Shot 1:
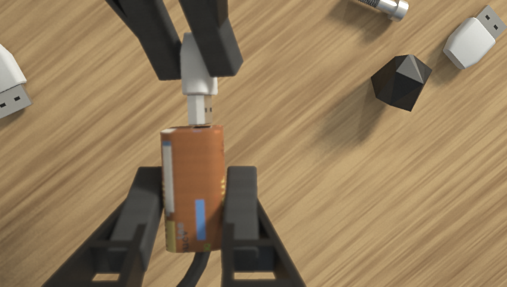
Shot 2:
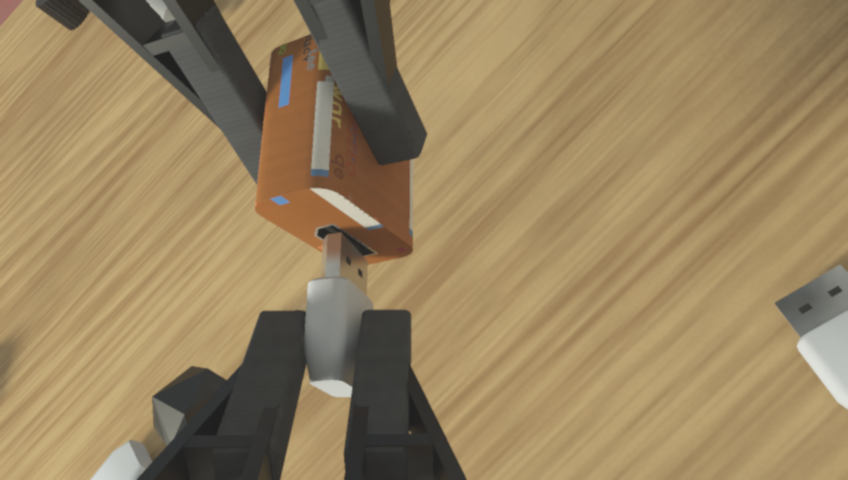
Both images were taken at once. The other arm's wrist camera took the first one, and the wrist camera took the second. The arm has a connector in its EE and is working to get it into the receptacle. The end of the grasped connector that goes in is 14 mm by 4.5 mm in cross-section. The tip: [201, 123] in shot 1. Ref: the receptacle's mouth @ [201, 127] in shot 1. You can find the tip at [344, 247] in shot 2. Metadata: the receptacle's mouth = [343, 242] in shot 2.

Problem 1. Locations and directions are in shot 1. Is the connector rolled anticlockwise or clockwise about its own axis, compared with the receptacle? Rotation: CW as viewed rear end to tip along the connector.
clockwise
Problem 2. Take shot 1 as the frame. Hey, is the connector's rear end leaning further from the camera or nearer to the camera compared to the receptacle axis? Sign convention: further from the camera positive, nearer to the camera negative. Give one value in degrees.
0
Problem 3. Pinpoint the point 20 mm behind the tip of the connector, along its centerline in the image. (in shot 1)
[199, 58]
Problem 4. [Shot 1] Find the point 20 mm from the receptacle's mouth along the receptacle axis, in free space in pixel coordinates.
[199, 61]
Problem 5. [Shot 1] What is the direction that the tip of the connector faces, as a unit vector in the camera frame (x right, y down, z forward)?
[0.03, 1.00, 0.09]
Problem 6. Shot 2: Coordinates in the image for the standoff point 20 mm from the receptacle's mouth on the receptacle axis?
[338, 344]
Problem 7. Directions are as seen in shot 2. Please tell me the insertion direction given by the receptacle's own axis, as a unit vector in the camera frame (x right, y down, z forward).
[-0.01, -0.91, 0.41]
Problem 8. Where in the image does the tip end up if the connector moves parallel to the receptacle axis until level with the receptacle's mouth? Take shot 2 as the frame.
[344, 242]
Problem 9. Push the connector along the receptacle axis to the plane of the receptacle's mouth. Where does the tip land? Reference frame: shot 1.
[202, 127]
